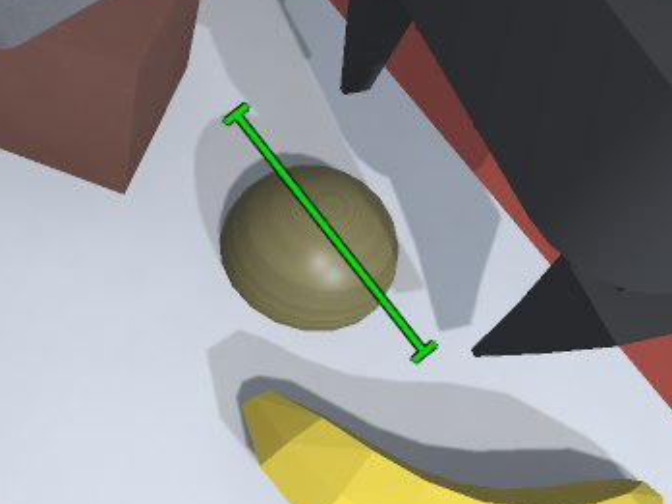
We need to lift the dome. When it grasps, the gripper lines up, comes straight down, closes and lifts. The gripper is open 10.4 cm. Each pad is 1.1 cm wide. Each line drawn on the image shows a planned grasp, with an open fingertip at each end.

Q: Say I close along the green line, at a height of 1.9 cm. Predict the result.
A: It slips out of the fingers as they lift.
